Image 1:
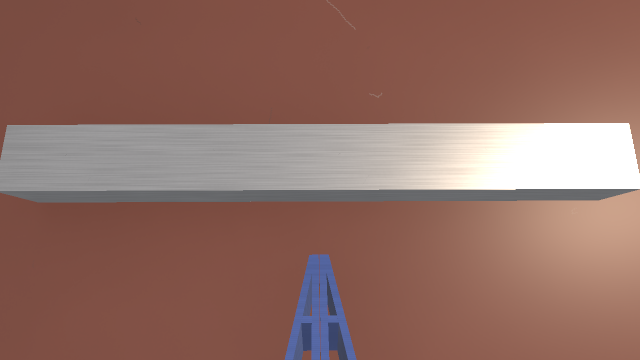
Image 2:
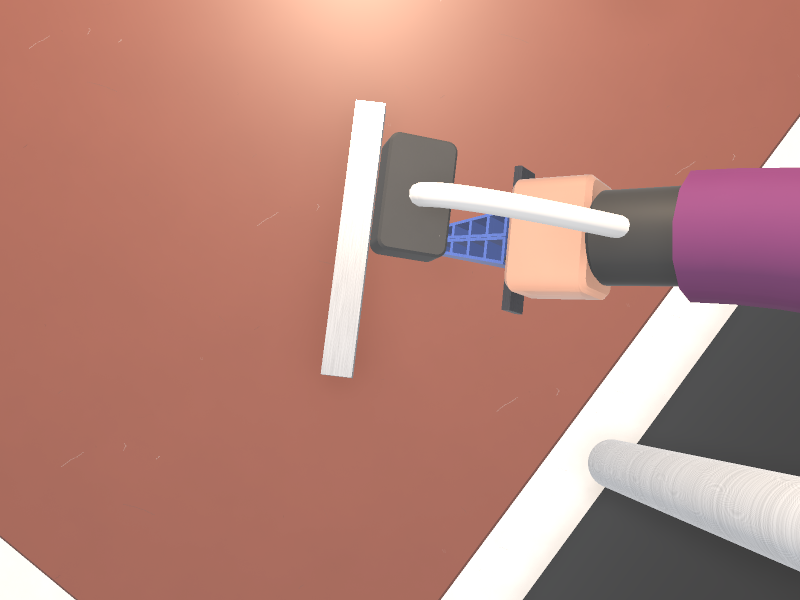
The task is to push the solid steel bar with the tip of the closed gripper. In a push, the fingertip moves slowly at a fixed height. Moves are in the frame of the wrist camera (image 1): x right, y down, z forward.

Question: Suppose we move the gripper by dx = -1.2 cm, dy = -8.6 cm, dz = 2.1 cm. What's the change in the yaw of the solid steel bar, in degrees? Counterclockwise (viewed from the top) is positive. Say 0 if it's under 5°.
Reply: -24
